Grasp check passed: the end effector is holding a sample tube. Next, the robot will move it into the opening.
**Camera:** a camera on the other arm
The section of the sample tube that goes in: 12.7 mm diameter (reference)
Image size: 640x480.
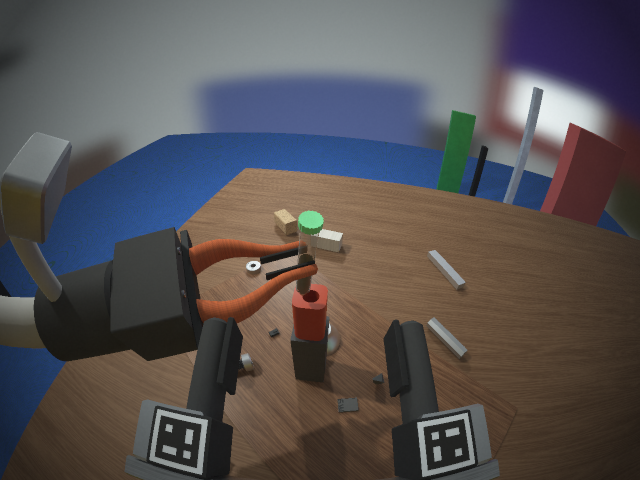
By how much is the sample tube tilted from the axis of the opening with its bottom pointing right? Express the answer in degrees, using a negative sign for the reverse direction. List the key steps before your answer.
Bottom at [302, 294]
50 mm back along its center line: [306, 261]
If it were straight, that would be at [300, 251]
The difference has a component of 5.4 px right
At about 1.31 px/mm, that's 5.4 / 1.31 = 4.1 mm
Its rear end leans asin(4.1 / 50) = 5° that way, so its bottom points left
=> -5
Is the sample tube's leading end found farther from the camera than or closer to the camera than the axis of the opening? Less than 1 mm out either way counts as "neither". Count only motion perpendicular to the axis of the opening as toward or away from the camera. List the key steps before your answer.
Bottom at [302, 294], opening at [310, 296]
Gap along the axis ≈ 10.3 mm
Pushed straight in, it lands at [302, 301]
Its miss has a component of 5.2 px closer to the camera
Scale that way ≈ 0.81 px/mm
Offset = 5.2 / 0.81 = 6.4 mm
=> closer
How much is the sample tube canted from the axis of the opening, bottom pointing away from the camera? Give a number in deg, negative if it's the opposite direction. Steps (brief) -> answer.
If it were straight, the sample tube would be seen about 42° from end-on
It's seen about 30° from end-on
Its rear end leans 42 - 30 = 12° closer to the camera, so its bottom points farther from the camera
=> 12
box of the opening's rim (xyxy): [302, 290, 319, 302]
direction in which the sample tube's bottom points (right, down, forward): [-0.11, 0.65, 0.75]
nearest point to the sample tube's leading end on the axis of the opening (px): [310, 288]
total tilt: 13°
